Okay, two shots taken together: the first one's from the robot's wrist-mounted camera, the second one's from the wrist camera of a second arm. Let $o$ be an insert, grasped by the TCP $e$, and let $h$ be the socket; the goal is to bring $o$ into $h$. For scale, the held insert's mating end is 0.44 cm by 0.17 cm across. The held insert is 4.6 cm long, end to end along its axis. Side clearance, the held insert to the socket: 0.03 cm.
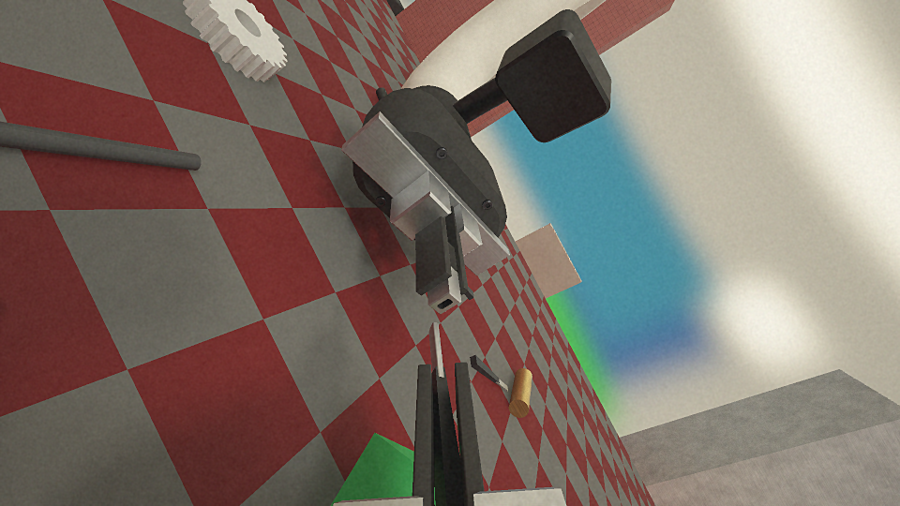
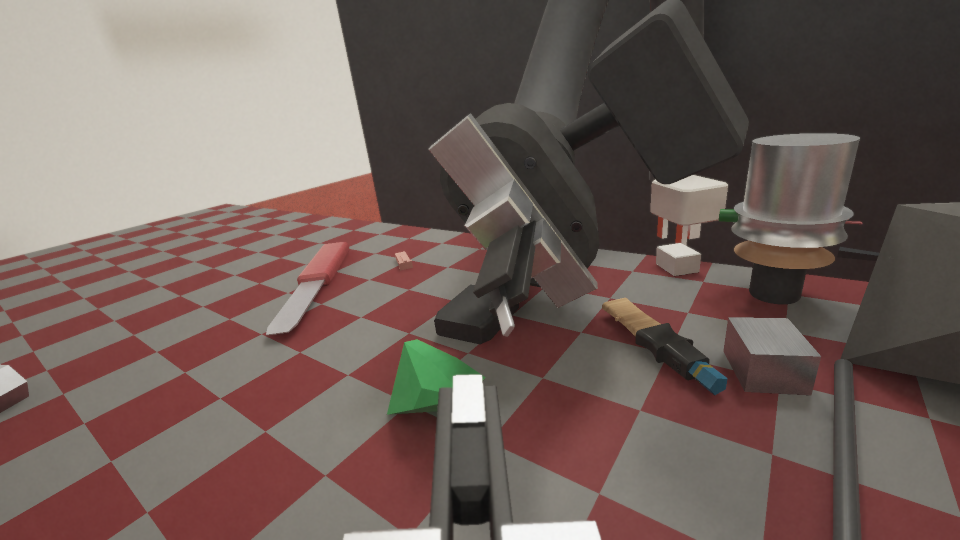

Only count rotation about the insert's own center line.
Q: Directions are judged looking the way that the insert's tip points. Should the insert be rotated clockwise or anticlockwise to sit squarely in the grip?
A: anticlockwise
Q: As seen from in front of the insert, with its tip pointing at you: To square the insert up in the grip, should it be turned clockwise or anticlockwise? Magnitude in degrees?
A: 20° clockwise
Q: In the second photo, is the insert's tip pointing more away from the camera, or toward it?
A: toward
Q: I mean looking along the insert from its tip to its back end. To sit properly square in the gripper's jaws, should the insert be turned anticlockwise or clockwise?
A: clockwise
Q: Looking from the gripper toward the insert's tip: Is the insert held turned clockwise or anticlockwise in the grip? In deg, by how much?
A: 20° clockwise
